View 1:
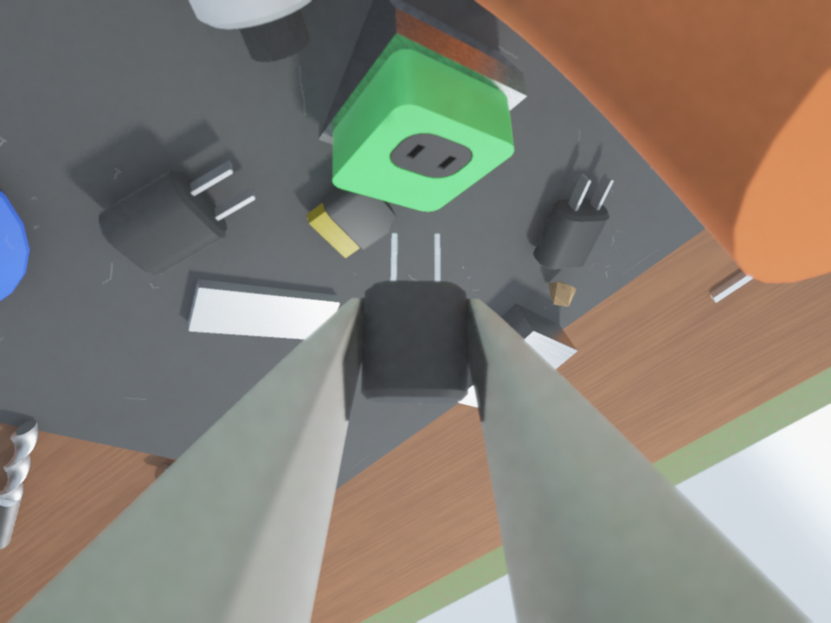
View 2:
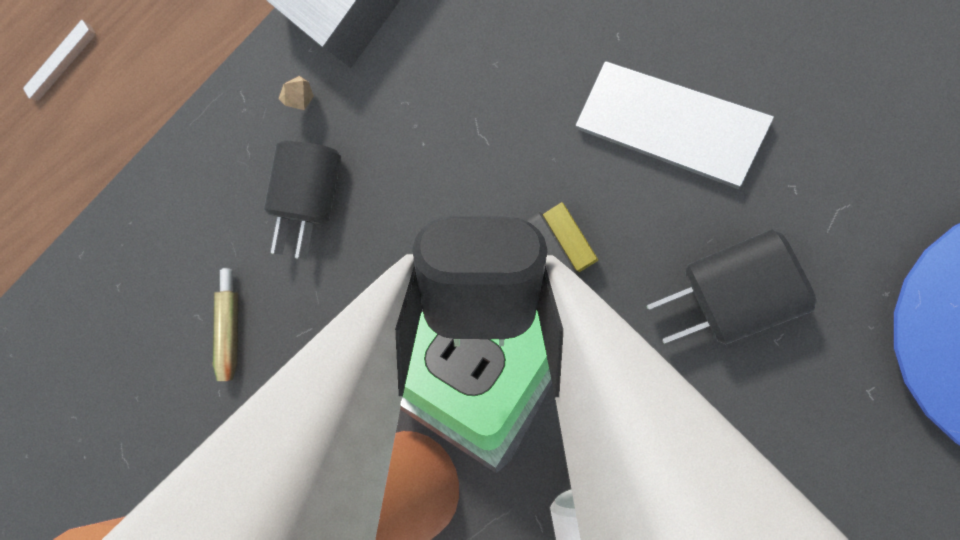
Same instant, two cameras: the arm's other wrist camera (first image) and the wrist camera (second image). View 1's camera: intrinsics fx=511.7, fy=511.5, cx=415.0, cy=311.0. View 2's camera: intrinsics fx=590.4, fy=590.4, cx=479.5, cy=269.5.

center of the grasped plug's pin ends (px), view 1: (415, 237)
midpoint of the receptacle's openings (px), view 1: (431, 157)
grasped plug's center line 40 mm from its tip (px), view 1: (414, 367)
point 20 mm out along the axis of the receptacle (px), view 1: (434, 211)
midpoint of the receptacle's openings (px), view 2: (464, 358)
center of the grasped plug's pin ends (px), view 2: (479, 336)
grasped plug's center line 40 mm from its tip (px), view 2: (479, 266)
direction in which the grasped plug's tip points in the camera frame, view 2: [0.00, 0.51, 0.86]
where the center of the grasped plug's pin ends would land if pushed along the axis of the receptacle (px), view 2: (483, 375)
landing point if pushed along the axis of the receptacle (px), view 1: (411, 147)
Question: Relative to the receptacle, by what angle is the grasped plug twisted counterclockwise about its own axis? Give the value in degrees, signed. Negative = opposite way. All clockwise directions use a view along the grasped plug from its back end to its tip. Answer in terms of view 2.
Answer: 33
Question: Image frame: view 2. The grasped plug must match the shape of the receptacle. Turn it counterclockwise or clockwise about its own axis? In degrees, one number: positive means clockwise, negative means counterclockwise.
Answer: 33
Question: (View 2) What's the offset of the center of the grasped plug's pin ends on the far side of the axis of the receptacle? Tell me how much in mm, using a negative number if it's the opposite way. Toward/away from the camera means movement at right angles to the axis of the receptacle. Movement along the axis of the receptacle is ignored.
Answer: -7
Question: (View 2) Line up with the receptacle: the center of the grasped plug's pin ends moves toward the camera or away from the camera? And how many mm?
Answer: away, 7 mm
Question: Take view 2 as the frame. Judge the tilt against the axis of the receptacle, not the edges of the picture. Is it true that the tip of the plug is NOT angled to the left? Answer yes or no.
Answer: no
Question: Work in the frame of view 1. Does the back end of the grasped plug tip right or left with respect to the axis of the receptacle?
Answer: left
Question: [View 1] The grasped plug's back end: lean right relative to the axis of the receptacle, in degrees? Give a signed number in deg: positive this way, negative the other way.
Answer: -3
